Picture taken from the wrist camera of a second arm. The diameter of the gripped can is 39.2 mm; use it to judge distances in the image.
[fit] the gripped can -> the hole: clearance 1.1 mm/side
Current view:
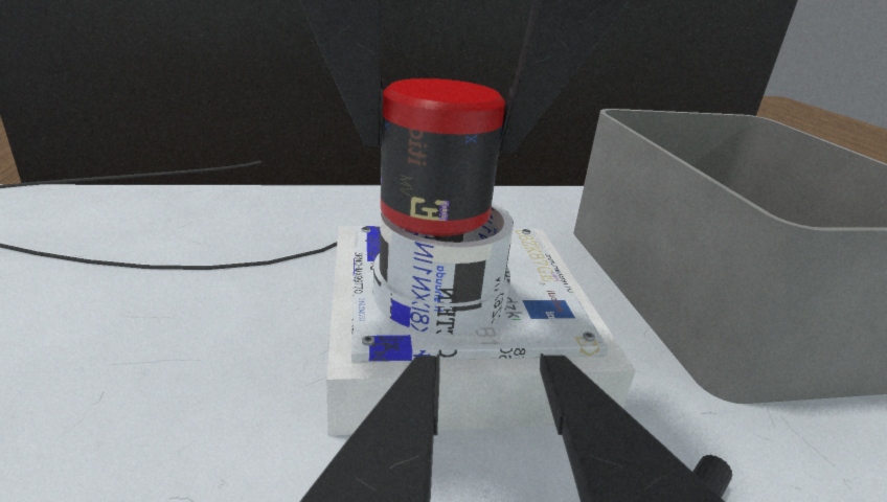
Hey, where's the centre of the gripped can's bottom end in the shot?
[435, 213]
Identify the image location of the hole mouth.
[447, 215]
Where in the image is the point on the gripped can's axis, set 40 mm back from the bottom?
[444, 100]
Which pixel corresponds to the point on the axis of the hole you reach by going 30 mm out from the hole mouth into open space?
[455, 134]
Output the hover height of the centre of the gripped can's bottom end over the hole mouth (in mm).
1.5 mm
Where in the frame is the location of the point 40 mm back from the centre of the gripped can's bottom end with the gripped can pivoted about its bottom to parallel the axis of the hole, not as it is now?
[444, 100]
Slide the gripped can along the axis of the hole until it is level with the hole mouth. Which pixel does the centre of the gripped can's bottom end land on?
[434, 217]
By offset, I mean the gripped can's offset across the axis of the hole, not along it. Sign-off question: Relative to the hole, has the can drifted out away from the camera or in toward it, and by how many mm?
In toward the camera, 2.3 mm
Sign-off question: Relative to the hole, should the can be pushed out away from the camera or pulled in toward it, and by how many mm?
Out away from the camera, 2.3 mm
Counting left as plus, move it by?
-4.5 mm
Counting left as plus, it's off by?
4.5 mm
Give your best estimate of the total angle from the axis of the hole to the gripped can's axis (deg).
0 degrees
